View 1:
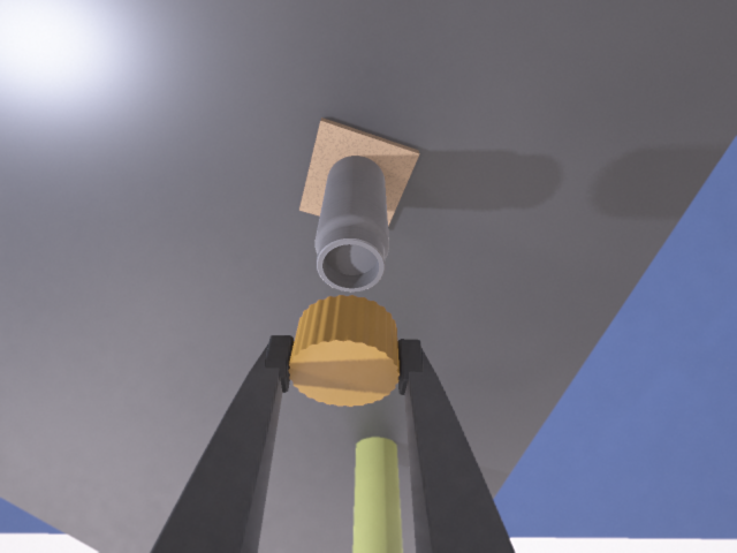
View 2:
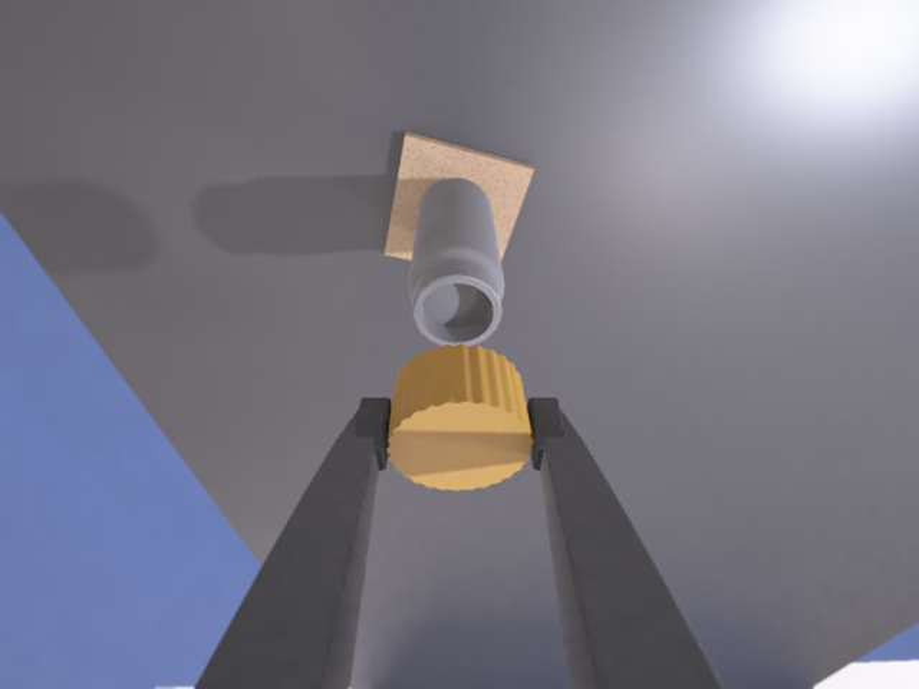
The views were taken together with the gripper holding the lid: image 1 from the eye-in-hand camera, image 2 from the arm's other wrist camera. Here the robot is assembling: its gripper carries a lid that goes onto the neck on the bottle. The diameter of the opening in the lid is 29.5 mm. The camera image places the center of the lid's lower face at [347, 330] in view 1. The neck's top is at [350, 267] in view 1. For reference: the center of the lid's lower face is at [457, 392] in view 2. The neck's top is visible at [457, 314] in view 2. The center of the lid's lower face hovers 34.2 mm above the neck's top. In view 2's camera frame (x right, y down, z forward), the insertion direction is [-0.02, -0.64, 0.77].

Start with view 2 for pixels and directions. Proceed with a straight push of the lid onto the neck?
Yes. It's lined up and straight, so slide it straight on.
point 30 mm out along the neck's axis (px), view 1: [347, 321]
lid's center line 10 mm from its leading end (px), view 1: [345, 354]
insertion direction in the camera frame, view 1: [0.00, -0.65, 0.76]
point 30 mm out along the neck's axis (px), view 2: [458, 380]
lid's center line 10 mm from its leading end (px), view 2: [459, 422]
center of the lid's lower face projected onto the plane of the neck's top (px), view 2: [456, 314]
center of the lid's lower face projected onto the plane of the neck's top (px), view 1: [351, 267]
